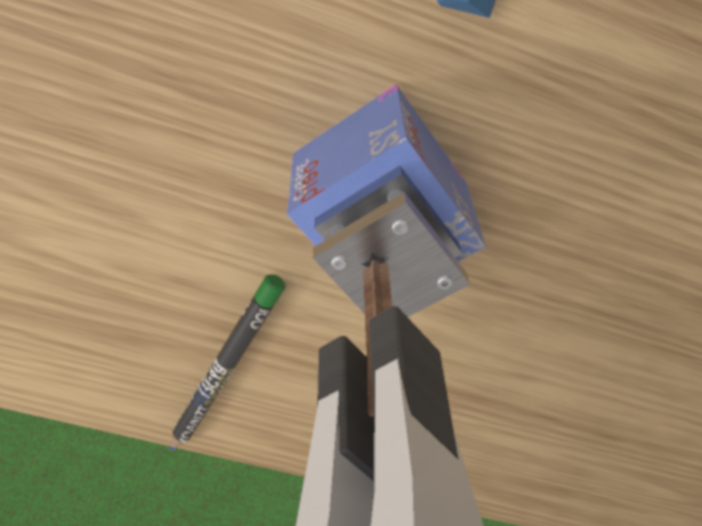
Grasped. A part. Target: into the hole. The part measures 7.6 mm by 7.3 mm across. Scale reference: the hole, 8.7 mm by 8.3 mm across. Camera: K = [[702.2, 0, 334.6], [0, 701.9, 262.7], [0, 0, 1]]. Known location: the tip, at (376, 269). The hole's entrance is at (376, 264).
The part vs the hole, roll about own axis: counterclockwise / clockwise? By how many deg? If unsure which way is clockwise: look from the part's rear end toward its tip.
counterclockwise, 1.5°
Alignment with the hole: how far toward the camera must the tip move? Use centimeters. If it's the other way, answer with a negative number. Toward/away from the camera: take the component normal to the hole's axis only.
0.00
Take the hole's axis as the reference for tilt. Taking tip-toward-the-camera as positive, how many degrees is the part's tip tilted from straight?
-3.2 degrees
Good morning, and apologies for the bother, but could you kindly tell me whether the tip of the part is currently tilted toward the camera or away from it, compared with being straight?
Away
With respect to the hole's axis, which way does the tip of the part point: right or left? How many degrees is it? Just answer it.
right, 0.3°
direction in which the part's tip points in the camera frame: [0.01, -0.55, 0.83]
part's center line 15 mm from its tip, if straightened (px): (379, 302)
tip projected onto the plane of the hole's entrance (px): (376, 264)
